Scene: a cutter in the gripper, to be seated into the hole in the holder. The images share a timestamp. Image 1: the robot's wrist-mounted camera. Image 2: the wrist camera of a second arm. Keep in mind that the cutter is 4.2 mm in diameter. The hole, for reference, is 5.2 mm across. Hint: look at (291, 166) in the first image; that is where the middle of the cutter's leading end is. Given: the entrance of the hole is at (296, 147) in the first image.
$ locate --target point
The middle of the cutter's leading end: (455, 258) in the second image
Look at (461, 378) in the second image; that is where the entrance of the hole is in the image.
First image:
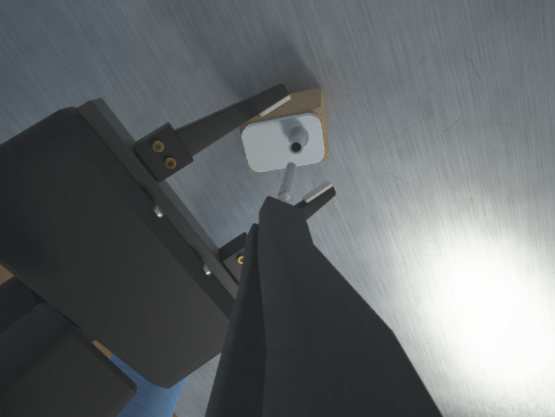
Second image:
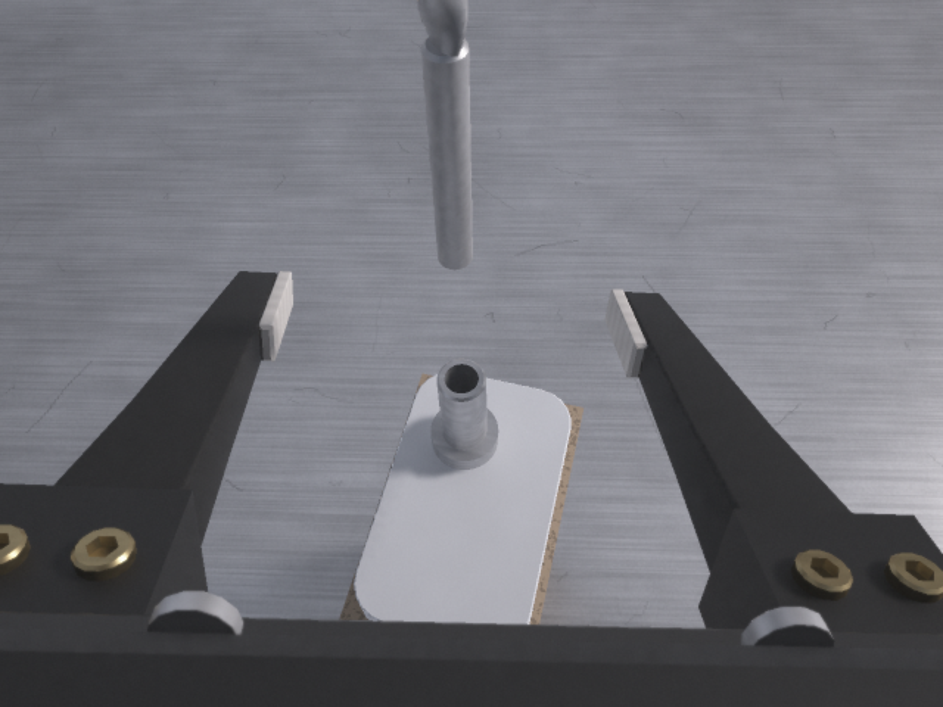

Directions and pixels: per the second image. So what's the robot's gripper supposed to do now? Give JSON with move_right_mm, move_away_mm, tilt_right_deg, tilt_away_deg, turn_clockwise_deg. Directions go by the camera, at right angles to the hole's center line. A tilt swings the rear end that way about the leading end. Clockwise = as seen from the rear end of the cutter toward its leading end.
{"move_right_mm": -0.1, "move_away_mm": 0.1, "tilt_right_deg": 0, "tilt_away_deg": 0, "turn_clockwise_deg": 0}
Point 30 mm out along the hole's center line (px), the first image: (291, 167)
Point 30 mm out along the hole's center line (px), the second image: (453, 249)
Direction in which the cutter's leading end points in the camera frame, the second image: [0.03, 0.52, 0.85]
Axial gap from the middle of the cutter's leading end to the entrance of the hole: 0.029 m
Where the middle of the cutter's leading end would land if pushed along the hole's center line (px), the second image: (462, 379)
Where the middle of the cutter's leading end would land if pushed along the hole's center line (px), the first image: (296, 147)

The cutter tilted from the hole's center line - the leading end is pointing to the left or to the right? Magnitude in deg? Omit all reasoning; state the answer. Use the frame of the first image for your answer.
0.1 degrees right
